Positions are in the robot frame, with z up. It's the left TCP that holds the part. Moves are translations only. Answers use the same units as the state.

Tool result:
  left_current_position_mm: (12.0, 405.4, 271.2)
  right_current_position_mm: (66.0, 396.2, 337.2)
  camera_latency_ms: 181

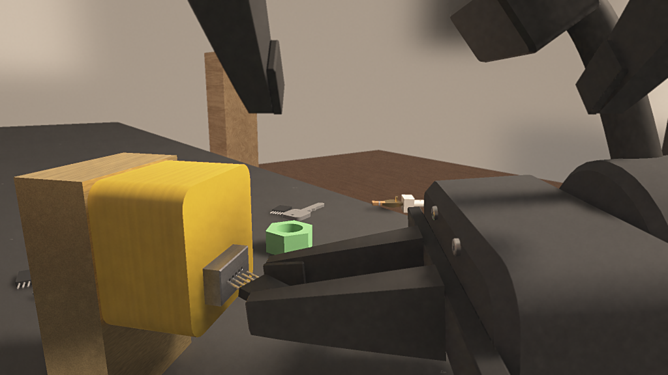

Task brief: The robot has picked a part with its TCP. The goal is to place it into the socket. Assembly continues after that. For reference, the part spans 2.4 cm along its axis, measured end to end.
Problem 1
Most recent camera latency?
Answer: 181 ms
